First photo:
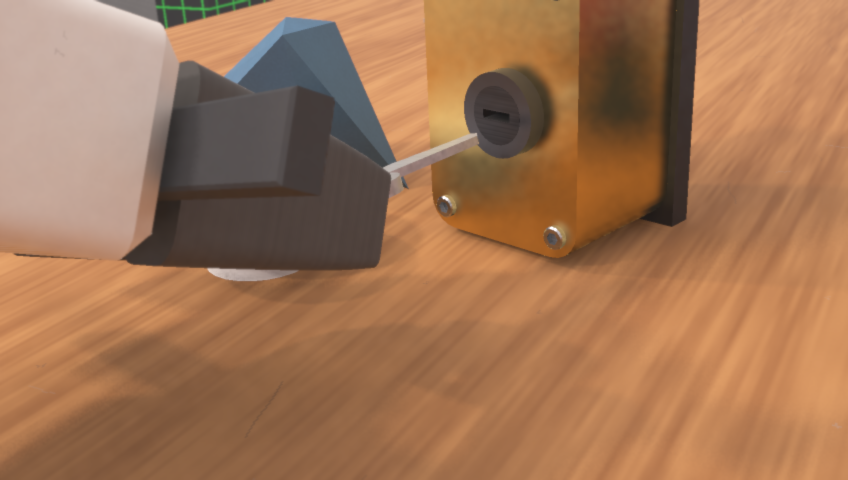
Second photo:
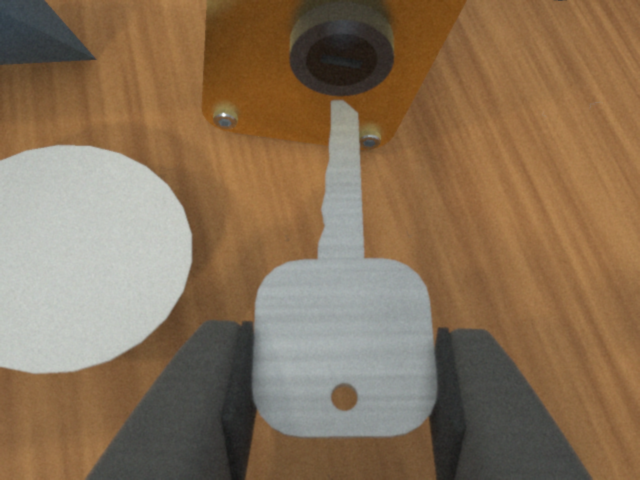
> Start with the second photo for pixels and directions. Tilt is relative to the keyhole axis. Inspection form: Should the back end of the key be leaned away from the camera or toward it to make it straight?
The back end should be leaned 2° toward the camera.

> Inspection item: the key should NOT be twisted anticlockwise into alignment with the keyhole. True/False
True

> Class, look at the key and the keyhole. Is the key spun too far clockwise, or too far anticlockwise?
anticlockwise

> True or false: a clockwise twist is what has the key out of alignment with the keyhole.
False

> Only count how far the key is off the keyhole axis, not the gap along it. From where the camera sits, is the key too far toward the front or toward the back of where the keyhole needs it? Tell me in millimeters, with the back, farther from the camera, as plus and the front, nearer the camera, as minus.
+3 mm

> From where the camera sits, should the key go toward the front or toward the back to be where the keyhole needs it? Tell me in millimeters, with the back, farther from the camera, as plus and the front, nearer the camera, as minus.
-3 mm

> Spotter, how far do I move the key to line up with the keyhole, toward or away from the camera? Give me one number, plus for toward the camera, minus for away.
+3 mm

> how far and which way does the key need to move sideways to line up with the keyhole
1 mm right

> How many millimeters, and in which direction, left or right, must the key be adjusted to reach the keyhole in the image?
1 mm, right

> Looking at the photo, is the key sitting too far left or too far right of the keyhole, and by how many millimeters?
Too far left, 1 mm
